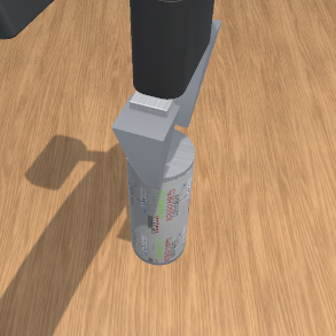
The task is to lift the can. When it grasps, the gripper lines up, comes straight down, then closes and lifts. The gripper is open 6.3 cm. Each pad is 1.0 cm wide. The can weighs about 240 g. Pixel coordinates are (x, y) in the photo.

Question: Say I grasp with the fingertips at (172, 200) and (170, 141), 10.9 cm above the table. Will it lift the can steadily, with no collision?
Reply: Yes.
